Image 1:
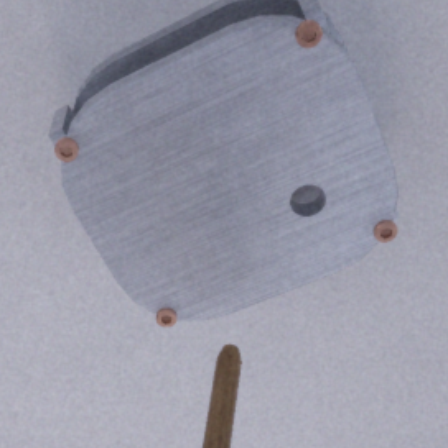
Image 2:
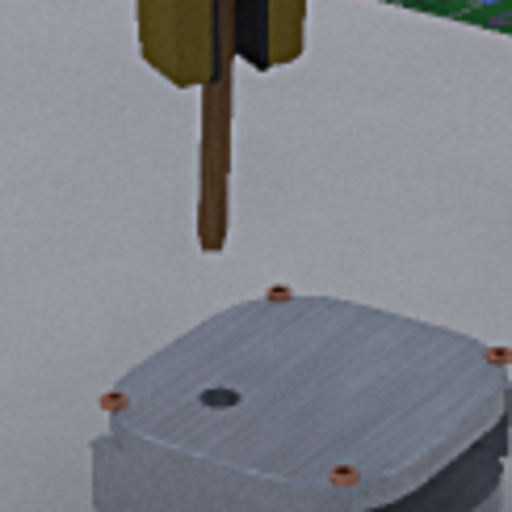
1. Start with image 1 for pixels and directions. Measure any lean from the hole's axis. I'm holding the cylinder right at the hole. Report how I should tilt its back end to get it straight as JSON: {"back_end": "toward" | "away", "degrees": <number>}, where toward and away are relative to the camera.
{"back_end": "toward", "degrees": 8}

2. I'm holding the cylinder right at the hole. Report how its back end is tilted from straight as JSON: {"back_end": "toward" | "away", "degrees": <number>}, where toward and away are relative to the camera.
{"back_end": "away", "degrees": 8}

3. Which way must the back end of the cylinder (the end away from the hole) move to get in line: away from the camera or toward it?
Toward it

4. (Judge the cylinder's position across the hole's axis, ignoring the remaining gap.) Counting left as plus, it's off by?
19.0 mm

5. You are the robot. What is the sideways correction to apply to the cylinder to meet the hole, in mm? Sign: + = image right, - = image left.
+19.0 mm

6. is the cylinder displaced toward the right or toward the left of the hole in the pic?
toward the left

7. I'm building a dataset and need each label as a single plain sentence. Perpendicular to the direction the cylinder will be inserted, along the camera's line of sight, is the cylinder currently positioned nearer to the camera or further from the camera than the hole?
It is positioned further from the camera.

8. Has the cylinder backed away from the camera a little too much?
Yes

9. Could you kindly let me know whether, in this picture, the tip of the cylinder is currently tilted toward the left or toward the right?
The tip is tilted toward the right.
